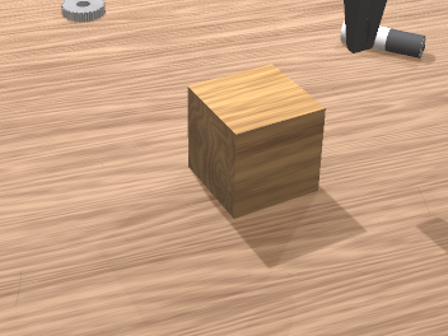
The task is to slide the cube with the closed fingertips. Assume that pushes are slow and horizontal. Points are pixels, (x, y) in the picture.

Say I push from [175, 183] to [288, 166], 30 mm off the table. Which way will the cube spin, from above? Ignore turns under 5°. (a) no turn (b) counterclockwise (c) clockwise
b
